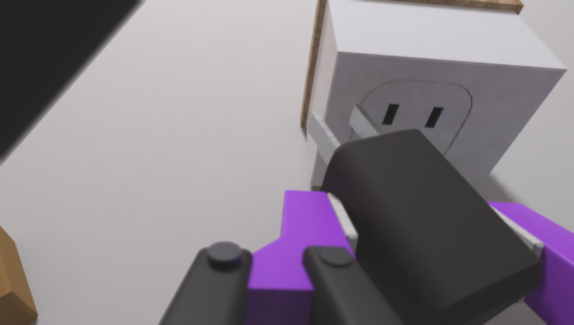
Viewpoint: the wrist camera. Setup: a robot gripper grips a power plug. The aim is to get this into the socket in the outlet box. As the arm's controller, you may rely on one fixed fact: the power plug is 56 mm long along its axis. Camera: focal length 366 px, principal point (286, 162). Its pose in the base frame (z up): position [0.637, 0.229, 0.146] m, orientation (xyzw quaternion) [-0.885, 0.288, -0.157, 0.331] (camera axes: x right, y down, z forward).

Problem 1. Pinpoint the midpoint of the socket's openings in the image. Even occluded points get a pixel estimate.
(406, 129)
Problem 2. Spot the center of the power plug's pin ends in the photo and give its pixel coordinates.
(328, 130)
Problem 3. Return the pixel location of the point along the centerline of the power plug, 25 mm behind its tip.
(378, 200)
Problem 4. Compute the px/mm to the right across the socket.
3.6
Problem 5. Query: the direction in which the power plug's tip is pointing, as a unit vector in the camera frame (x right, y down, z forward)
[-0.40, -0.71, 0.59]
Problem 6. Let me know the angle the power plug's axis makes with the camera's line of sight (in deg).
53
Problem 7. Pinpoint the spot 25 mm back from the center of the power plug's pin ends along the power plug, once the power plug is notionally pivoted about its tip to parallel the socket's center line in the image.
(337, 204)
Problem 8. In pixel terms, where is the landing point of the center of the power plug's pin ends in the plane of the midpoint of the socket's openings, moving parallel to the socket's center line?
(327, 117)
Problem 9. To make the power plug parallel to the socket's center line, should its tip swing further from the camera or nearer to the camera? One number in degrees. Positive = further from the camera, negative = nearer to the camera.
10
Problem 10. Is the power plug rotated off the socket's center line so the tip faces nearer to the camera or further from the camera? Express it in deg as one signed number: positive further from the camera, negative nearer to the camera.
-10
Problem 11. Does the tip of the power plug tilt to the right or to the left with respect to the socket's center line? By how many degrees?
21° left
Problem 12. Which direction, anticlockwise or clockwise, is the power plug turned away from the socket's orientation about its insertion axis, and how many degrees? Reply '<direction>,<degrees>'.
clockwise,2
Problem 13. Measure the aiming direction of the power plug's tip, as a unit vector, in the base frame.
[0.25, 0.97, 0.01]
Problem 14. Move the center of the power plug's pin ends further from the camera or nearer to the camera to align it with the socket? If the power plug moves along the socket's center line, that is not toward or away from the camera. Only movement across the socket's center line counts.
Further
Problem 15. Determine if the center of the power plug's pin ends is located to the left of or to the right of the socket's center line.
Left
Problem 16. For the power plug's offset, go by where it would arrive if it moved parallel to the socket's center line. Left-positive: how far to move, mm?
-21.0 mm
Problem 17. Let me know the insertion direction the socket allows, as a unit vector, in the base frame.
[0.62, 0.79, 0.00]
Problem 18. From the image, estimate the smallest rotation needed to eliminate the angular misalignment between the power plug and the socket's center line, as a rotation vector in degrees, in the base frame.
[-1, 0, -24]
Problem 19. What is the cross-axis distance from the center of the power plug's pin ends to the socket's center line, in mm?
24.2
